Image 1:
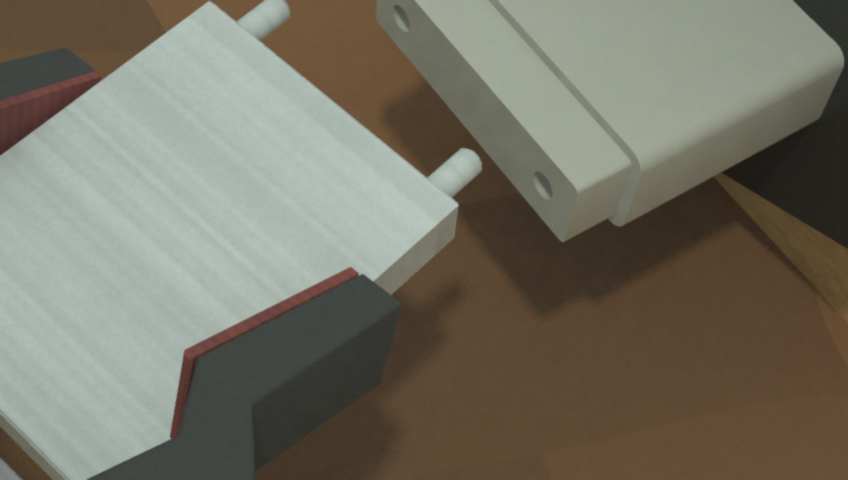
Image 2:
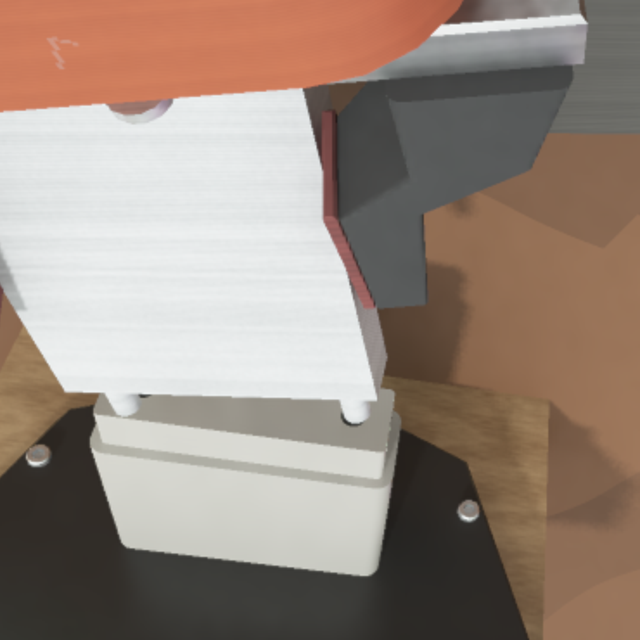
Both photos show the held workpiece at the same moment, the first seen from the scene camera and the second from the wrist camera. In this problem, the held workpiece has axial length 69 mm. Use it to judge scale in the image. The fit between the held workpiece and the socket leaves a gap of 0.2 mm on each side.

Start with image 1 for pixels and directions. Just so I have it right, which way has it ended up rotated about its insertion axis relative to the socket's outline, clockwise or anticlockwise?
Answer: Clockwise
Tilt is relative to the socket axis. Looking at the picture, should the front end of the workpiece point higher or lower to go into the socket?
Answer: lower
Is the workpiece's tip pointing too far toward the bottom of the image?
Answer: No
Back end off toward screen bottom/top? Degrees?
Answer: Toward screen bottom, 13°
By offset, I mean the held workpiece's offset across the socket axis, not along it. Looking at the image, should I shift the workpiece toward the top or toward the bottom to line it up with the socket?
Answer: Shift it toward the bottom of the image.
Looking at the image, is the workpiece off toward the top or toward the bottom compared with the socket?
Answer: It's off toward the top of the image.
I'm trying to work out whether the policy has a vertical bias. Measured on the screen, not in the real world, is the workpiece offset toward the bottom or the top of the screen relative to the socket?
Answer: Top
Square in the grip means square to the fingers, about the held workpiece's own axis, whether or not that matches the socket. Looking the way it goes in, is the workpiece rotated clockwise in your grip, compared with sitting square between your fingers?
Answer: Yes
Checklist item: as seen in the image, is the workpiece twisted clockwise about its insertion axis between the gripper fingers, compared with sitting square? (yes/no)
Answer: Yes
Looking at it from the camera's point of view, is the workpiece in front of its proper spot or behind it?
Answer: front
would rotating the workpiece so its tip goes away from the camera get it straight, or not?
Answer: no
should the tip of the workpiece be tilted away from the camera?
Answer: no
